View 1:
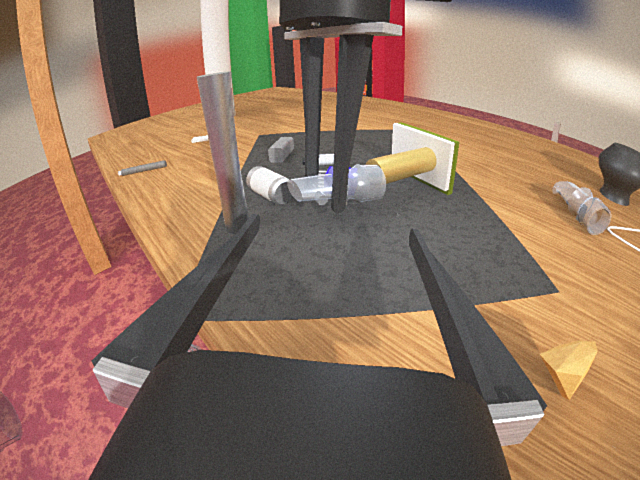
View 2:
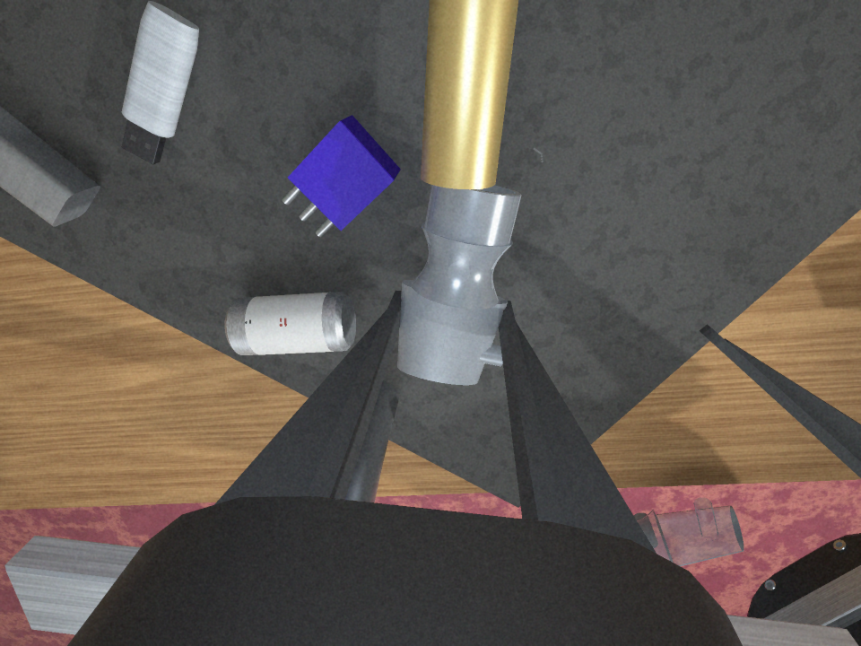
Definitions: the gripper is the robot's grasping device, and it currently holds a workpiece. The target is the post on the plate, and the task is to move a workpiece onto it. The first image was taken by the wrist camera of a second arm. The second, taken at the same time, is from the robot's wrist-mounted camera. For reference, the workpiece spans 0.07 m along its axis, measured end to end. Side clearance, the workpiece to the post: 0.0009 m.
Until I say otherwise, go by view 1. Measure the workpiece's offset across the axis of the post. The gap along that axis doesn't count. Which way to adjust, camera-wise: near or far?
Far.
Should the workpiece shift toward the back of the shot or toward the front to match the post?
Toward the back
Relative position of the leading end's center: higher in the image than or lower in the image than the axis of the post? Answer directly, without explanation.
Lower
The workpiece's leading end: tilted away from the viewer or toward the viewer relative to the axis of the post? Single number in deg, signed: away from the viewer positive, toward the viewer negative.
-1.9
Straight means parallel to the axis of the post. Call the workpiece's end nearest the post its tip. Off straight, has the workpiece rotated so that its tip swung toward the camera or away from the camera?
Toward the camera
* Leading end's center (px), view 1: (375, 182)
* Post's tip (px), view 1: (373, 172)
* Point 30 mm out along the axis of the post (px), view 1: (343, 181)
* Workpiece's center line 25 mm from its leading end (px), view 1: (349, 184)
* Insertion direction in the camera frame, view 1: [0.86, -0.31, 0.40]
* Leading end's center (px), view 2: (477, 185)
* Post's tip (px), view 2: (458, 179)
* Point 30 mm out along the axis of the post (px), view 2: (450, 269)
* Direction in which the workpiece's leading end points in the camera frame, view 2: [0.18, -0.91, -0.38]
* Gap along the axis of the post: 2.5 mm
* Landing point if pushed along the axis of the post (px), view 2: (478, 177)
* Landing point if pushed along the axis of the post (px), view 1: (378, 181)
